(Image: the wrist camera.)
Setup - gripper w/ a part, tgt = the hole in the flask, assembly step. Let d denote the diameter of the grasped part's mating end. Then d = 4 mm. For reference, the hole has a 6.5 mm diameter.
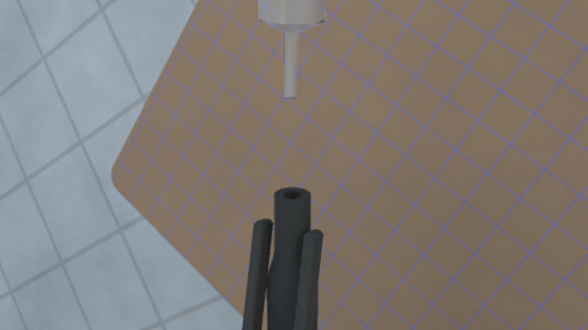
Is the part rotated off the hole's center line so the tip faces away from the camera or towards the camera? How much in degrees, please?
3° towards
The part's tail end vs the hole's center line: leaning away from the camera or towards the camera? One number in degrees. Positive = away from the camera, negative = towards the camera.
3
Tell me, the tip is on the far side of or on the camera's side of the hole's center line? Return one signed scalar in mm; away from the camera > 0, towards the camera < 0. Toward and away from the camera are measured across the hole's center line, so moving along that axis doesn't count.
-31
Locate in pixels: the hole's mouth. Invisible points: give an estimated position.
[292, 194]
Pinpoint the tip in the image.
[290, 97]
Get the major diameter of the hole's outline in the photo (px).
19
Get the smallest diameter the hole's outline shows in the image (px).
8
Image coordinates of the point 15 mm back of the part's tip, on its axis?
[291, 42]
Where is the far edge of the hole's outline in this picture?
[292, 190]
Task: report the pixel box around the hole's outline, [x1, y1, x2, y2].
[282, 190, 302, 199]
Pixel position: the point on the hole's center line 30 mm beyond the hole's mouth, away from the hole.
[292, 109]
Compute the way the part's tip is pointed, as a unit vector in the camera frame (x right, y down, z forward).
[-0.02, 0.98, 0.19]
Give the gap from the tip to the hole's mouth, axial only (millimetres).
43
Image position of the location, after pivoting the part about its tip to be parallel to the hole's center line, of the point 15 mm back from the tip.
[290, 43]
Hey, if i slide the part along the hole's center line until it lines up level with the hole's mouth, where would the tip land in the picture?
[290, 241]
